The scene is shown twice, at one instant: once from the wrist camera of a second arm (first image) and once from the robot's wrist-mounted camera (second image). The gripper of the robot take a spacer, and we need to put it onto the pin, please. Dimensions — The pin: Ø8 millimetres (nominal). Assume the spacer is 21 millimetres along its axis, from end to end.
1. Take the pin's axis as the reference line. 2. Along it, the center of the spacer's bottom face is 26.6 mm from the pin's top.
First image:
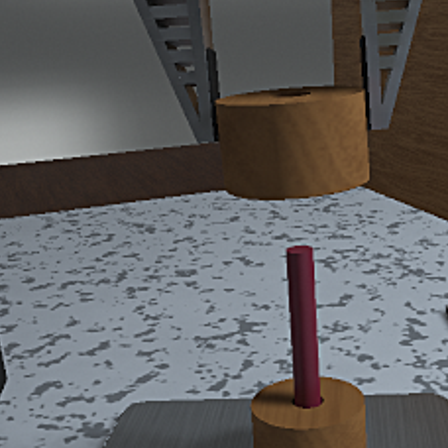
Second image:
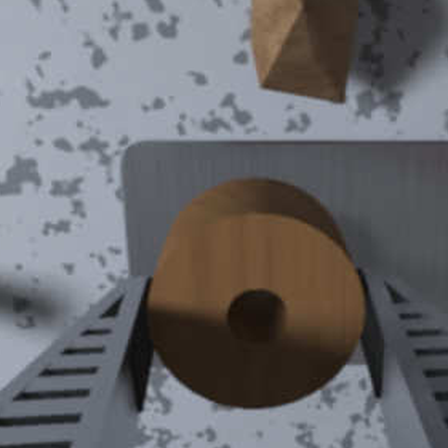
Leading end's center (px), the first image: (297, 183)
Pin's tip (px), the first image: (299, 249)
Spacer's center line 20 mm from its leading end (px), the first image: (290, 98)
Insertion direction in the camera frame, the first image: [0.05, 0.96, 0.27]
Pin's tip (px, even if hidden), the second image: (270, 354)
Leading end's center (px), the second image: (255, 265)
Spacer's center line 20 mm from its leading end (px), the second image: (257, 314)
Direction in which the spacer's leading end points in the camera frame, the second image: [-0.08, -0.32, 0.94]
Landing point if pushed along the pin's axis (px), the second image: (257, 219)
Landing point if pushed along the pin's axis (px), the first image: (303, 288)

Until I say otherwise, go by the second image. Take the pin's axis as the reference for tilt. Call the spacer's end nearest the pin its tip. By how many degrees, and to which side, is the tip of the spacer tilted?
2° to the left

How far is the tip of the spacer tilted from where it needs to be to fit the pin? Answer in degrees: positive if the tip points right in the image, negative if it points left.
-2°

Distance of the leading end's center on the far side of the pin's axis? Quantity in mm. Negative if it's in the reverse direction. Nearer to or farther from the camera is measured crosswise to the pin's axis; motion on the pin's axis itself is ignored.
-34.3

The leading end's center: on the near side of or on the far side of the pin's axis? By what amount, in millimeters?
Near side, 34.3 mm

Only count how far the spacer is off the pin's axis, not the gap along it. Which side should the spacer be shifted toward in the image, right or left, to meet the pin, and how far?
Right, 3.4 mm

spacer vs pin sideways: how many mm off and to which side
3.4 mm, left
